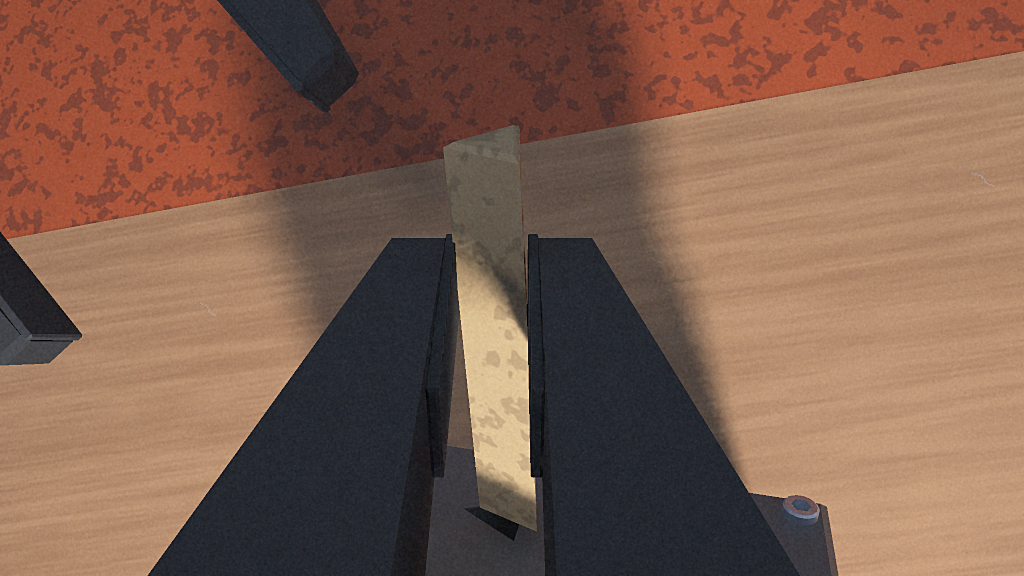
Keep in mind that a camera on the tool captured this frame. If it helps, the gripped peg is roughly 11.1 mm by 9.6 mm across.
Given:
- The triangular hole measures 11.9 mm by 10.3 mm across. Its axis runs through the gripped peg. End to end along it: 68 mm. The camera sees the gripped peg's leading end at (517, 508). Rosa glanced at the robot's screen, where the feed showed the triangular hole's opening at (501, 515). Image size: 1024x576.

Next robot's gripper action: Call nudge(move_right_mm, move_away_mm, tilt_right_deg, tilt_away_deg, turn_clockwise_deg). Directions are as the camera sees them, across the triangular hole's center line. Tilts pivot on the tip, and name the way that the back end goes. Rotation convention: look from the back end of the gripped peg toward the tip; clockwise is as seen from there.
nudge(-2.7, 1.6, 4, 10, 12)
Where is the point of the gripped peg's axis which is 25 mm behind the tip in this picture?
(510, 398)
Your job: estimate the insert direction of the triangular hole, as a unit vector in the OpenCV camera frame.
[-0.03, 0.90, 0.43]
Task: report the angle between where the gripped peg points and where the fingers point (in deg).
88°
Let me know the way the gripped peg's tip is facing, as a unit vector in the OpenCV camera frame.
[0.05, 0.82, 0.58]
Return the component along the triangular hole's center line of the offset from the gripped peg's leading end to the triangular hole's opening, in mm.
3 mm
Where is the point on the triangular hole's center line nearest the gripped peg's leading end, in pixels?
(502, 502)
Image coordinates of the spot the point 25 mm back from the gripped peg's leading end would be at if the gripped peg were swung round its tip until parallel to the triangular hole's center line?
(523, 382)
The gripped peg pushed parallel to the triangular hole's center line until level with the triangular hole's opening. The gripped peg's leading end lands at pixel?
(517, 521)
